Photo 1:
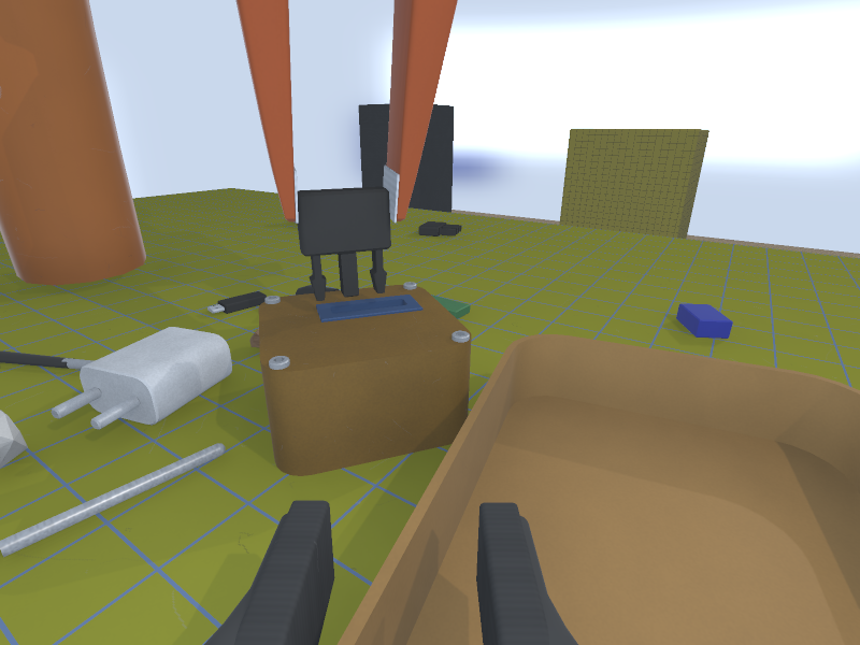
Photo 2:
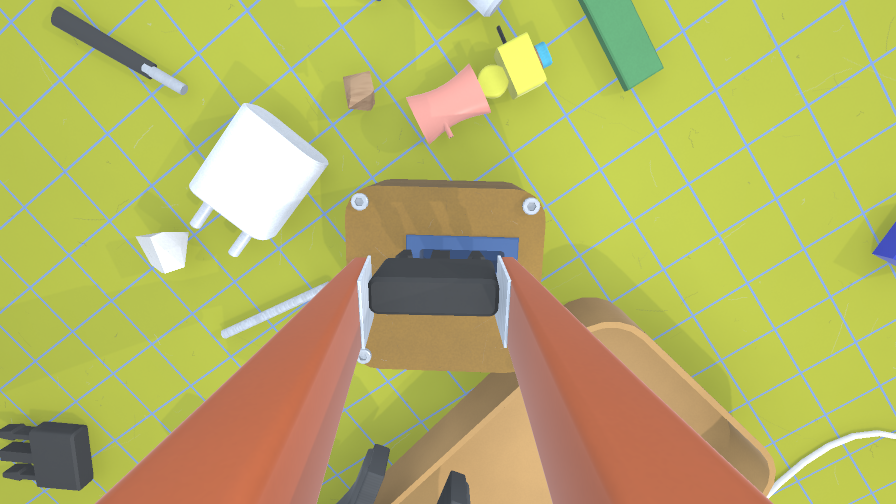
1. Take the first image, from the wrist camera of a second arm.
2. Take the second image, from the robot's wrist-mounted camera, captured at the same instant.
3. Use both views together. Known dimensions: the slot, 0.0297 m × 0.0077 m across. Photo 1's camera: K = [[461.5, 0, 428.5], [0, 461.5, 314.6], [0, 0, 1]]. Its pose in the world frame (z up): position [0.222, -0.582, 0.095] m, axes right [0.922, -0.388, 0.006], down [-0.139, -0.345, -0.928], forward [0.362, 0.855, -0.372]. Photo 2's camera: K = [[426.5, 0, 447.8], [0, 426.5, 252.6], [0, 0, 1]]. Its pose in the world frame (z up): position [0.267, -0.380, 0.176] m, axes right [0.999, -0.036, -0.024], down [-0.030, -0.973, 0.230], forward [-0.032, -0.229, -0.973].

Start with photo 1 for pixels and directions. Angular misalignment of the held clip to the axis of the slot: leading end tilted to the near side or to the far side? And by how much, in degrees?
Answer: 0.0°
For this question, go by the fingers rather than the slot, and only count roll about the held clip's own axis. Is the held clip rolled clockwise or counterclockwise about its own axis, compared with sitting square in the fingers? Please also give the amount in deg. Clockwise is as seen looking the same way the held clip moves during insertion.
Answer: clockwise, 0.2°
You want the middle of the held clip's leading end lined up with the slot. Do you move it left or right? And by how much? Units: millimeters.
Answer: right, 7.1 mm
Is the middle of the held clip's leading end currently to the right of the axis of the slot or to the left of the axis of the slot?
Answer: left
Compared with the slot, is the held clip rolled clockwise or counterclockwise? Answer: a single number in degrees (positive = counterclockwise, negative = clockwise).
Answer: +0.9
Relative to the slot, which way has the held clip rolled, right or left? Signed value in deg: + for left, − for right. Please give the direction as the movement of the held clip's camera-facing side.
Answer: -0.9
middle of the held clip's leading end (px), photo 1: (350, 294)
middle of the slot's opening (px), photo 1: (369, 305)
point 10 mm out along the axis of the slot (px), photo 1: (367, 281)
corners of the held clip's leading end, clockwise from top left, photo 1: (314, 295), (380, 287), (384, 292), (317, 301)
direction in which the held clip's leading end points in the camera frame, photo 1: [0.01, 0.93, 0.37]
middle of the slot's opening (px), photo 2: (461, 260)
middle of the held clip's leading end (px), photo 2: (441, 259)
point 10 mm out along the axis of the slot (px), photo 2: (461, 268)
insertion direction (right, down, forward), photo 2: [0.02, -0.23, 0.97]
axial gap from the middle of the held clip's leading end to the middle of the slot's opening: 5.1 mm
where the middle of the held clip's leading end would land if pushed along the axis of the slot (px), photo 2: (442, 256)
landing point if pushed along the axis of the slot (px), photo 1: (350, 306)
